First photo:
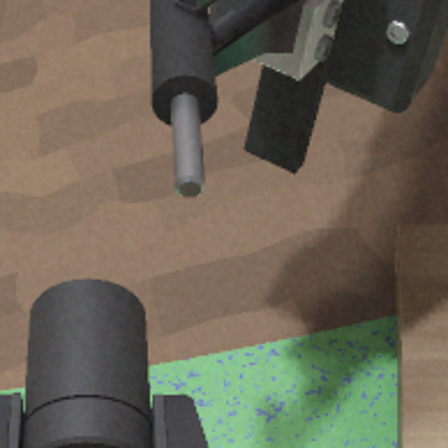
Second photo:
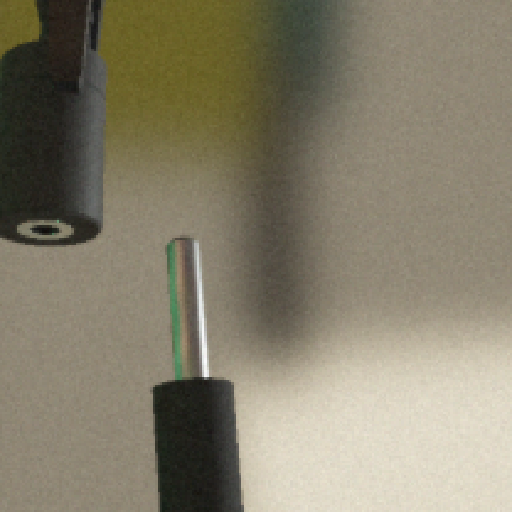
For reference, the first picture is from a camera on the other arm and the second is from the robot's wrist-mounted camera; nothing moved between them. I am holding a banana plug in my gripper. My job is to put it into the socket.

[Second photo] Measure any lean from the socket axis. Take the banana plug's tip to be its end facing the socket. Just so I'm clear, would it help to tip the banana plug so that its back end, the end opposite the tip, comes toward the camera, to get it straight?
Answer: No

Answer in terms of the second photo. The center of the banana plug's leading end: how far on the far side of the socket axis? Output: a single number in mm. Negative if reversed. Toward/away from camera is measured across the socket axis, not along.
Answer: -13.2

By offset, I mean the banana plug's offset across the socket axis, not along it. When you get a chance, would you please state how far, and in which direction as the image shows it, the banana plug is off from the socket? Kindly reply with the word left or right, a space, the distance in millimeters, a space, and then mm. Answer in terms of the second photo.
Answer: right 17.5 mm

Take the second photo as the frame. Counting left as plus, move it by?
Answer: 17.5 mm
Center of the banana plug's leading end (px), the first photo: (190, 189)
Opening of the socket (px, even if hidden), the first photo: (87, 316)
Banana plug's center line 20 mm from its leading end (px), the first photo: (184, 93)
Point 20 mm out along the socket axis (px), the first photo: (88, 217)
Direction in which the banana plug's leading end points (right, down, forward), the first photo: [-0.01, 0.63, -0.78]
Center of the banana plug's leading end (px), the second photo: (182, 240)
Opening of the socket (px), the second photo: (45, 229)
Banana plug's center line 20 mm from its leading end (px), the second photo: (193, 403)
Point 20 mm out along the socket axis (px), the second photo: (40, 376)
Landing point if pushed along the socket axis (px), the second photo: (182, 198)
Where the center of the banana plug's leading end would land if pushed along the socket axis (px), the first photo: (193, 218)
